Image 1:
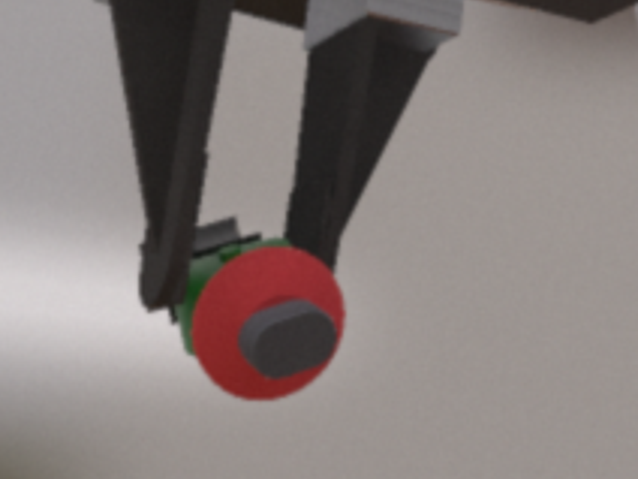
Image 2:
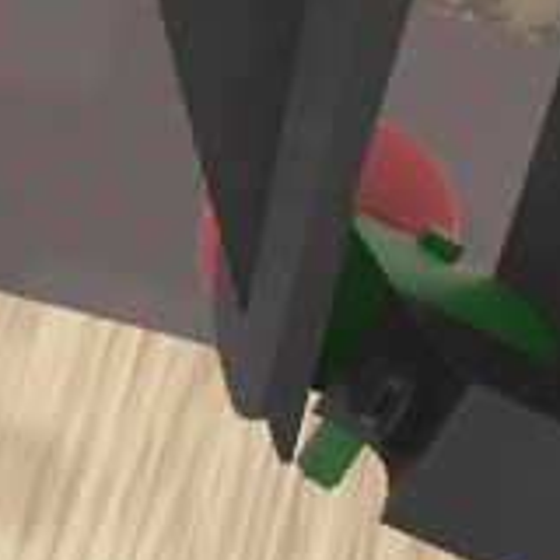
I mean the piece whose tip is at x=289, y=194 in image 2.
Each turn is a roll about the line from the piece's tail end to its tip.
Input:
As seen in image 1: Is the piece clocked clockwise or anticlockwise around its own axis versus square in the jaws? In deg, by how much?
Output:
26° anticlockwise
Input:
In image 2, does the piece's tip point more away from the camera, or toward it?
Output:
away
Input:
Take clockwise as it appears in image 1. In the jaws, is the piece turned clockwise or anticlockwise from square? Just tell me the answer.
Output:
anticlockwise
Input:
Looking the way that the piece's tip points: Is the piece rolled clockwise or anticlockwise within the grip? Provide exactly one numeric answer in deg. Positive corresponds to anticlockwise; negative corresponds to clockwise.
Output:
-26
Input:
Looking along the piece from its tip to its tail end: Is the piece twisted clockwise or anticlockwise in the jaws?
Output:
anticlockwise
